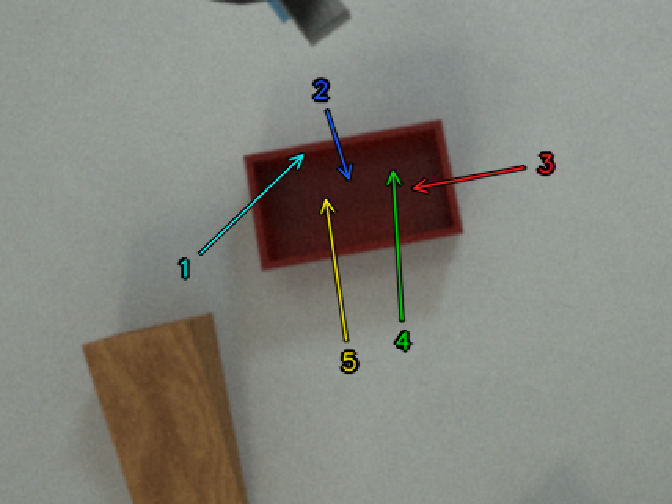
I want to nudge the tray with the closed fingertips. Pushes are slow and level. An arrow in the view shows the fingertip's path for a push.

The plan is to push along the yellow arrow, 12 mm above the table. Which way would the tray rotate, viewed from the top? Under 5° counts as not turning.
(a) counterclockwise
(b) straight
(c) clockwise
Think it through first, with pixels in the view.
The push goes from [346, 340] to [326, 199].
In the view, it goes mostly up.
The center of mass is at [355, 196].
The push's line passes left of the center of mass.
Pushing up, left of the center of mass, turns it clockwise.
Answer: c
